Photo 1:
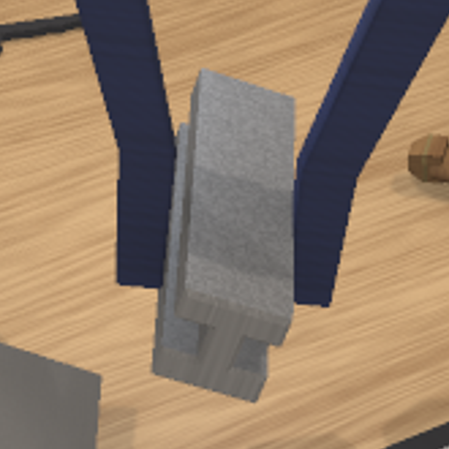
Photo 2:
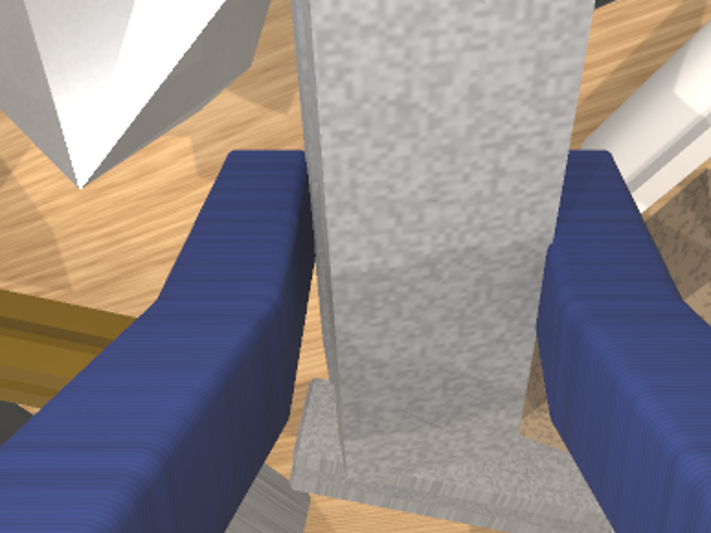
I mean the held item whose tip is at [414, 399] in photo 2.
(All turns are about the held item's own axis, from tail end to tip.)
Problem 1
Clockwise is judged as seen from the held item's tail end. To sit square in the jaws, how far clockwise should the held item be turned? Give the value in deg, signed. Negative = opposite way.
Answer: +12.0
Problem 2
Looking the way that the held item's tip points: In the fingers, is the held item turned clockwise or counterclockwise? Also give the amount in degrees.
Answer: counterclockwise, 12.0°
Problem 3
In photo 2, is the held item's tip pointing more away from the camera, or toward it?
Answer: away
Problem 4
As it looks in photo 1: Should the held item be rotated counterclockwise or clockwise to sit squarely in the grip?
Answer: counterclockwise
